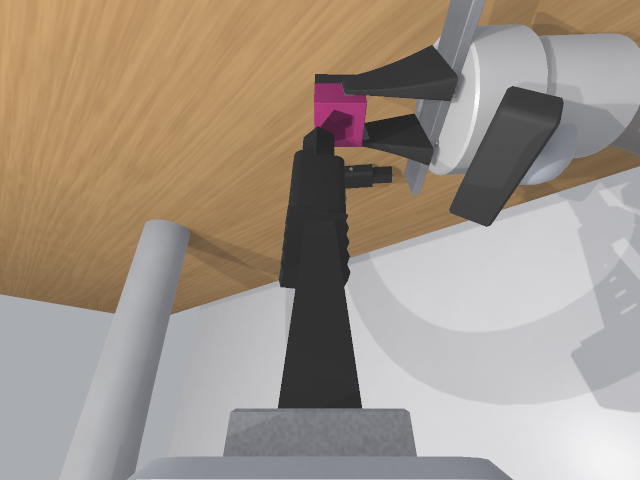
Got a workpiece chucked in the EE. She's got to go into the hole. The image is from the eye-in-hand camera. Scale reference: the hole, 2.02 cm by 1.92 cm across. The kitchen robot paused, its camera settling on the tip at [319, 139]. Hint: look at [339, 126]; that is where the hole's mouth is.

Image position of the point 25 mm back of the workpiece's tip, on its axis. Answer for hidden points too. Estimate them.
[318, 168]
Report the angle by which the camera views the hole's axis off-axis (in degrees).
31.4
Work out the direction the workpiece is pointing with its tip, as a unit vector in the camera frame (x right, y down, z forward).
[0.03, -0.82, 0.57]
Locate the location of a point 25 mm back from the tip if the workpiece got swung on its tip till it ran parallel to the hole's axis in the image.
[319, 166]
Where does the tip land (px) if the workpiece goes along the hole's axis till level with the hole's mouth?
[319, 138]
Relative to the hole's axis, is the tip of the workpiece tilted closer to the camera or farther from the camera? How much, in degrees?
3.8° closer
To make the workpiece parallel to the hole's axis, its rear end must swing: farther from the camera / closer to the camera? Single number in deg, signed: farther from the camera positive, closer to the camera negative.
-3.8
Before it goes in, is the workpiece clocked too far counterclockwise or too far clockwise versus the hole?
clockwise
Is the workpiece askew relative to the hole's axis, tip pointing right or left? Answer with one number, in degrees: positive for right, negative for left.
1.2
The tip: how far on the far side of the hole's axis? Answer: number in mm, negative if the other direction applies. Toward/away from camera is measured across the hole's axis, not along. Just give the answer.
7.4
